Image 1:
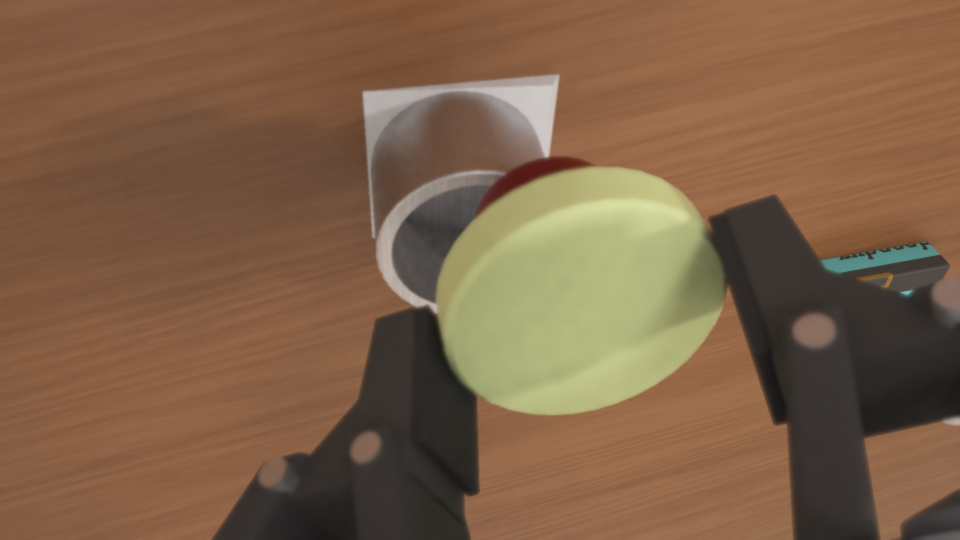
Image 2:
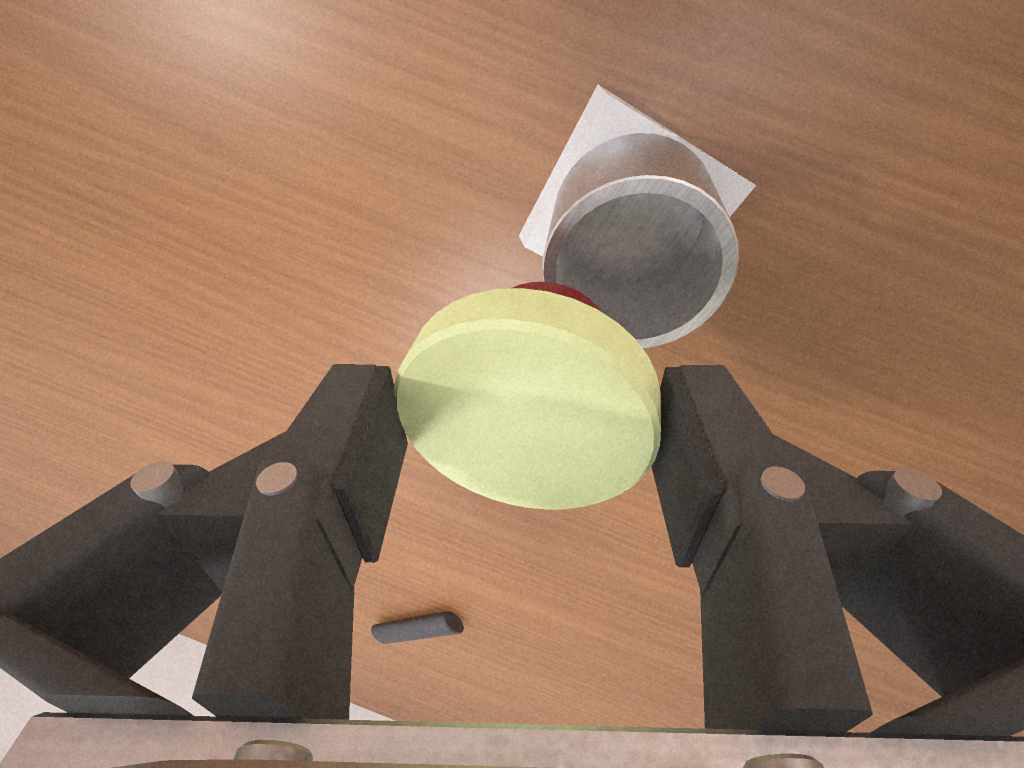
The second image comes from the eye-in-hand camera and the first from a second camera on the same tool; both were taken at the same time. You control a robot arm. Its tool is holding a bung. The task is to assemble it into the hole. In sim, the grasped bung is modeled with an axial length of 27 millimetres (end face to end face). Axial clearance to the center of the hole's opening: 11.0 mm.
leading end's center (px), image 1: x=546, y=219
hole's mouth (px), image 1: x=473, y=250
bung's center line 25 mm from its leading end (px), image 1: x=586, y=315
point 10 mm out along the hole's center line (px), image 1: x=480, y=285
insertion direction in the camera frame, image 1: [-0.14, -0.68, 0.72]
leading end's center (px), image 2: x=546, y=338
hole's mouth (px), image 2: x=636, y=274
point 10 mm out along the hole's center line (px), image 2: x=638, y=300
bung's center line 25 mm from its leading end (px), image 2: x=521, y=427
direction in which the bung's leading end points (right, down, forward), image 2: [0.21, -0.67, 0.71]
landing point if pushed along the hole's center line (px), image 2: x=550, y=309
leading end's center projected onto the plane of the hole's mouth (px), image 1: x=534, y=182
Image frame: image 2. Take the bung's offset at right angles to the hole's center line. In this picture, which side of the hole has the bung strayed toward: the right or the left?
It has strayed toward the left.
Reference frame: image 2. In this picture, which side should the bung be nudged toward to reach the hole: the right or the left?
It should be nudged toward the right.
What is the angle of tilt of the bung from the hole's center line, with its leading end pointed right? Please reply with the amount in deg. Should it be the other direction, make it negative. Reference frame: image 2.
4
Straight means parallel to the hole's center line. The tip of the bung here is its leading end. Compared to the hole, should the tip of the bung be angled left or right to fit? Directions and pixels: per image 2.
Left.
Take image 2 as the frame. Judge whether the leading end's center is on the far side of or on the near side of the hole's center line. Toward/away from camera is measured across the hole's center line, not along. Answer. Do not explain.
far side
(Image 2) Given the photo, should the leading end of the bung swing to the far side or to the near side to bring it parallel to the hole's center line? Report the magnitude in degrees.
far side, 1 degree
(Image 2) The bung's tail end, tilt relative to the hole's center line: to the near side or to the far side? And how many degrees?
far side, 1 degree
